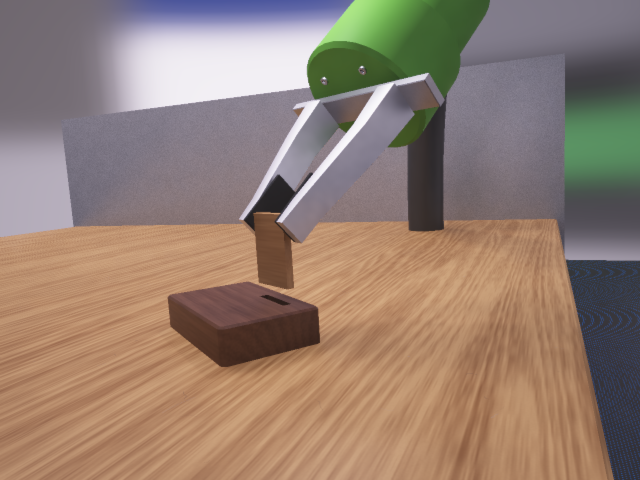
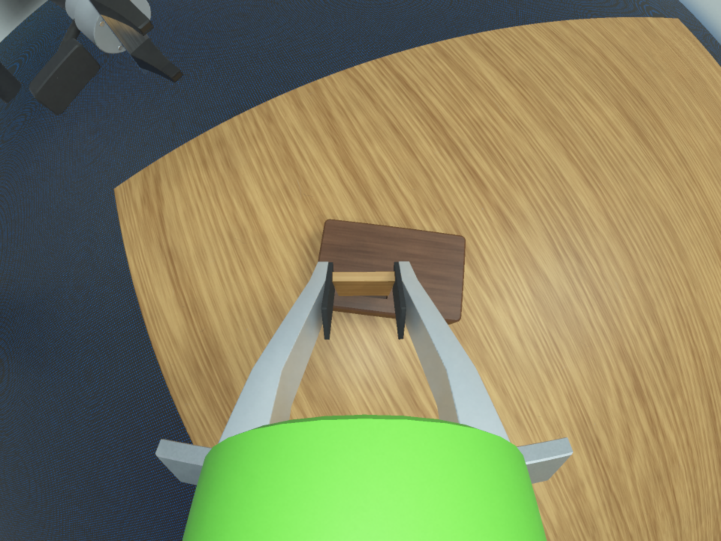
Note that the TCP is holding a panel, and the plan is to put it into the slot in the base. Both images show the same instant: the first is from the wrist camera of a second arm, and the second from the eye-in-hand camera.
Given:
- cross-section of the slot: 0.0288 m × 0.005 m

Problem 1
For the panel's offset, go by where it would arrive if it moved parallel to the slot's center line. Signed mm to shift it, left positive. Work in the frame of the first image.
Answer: 1.0 mm

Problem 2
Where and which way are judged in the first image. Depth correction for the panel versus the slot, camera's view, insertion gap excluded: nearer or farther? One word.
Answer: nearer

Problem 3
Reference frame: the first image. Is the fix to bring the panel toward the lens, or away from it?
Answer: Toward the lens, 0.9 mm.

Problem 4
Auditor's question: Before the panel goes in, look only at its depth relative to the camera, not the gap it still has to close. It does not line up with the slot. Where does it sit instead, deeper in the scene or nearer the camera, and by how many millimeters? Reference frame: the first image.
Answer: Deeper in the scene, 0.9 mm
